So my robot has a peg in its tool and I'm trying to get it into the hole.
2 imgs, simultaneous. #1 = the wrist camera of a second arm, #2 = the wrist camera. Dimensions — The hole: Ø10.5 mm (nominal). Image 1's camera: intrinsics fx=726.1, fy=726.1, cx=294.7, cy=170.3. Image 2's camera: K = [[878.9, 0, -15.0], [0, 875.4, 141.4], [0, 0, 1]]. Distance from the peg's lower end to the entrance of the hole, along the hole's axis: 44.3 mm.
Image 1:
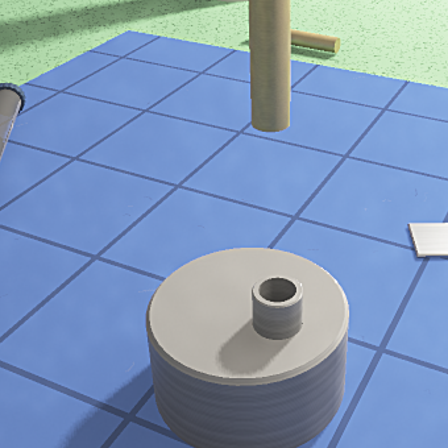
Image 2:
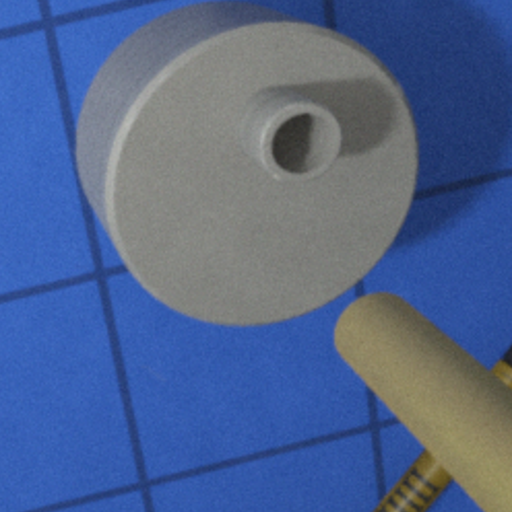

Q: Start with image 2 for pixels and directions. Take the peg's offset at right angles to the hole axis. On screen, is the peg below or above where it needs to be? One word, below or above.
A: below
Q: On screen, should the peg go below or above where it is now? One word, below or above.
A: above
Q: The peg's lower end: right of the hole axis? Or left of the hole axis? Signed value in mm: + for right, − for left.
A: -10
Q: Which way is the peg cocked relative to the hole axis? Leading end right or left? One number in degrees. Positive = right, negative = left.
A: 0
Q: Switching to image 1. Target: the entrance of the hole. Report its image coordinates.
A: (277, 289)
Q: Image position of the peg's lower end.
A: (270, 123)
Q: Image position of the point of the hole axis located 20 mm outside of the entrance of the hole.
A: (277, 230)
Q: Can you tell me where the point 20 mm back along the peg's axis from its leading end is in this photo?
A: (269, 51)
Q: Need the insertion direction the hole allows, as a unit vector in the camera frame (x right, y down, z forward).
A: [-0.01, 0.86, 0.51]
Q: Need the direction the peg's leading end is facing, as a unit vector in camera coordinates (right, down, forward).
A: [-0.01, 0.86, 0.51]
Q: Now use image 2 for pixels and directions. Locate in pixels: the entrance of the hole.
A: (302, 143)
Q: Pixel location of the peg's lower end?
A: (375, 330)
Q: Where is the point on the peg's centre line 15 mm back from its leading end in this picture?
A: (449, 401)
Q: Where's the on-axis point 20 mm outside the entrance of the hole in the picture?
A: (362, 183)
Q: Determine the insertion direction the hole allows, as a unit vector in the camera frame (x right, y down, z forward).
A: [-0.09, -0.29, 0.95]
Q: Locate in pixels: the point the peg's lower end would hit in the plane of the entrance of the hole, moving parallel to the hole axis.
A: (240, 201)
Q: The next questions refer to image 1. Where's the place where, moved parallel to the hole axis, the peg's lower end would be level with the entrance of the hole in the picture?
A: (272, 259)
